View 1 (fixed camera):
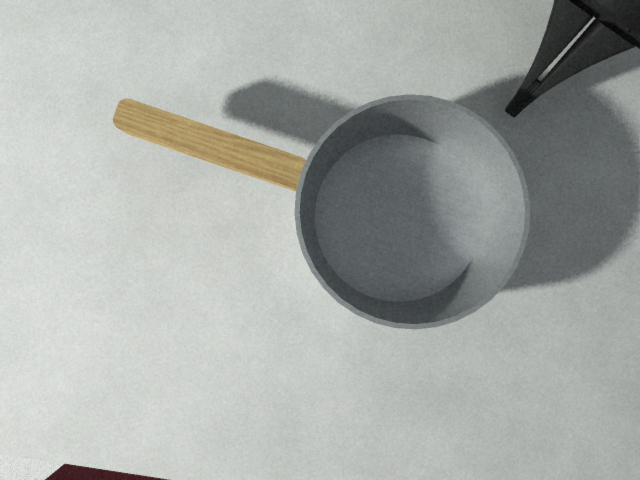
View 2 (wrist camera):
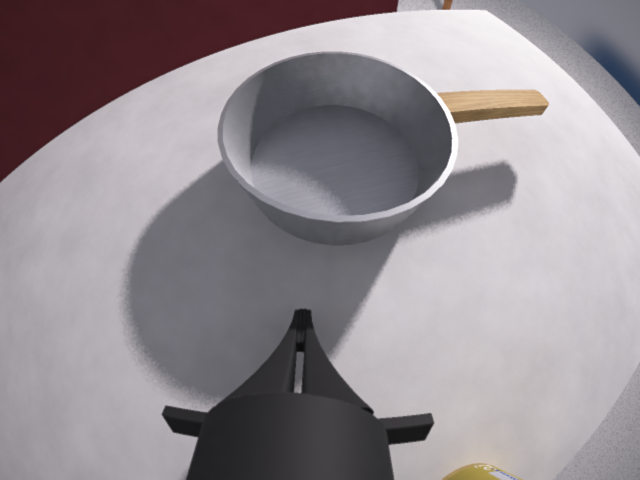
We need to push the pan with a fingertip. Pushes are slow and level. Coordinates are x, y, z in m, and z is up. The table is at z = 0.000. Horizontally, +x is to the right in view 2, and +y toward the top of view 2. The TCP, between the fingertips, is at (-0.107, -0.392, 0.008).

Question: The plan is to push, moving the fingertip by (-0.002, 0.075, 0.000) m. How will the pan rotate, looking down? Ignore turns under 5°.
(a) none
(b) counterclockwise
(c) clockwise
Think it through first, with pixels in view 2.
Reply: The push goes from (303, 313) to (302, 203).
In view 2, it goes mostly up.
The center of mass is at (348, 145). Projected to the push's height, it's at (346, 154).
The push's line passes left of the center of mass.
Pushing up, left of the center of mass, turns it clockwise.
Answer: c

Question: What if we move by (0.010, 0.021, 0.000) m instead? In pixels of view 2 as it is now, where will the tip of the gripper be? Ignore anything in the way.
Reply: (320, 280)

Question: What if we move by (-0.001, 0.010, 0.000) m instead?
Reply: (302, 297)
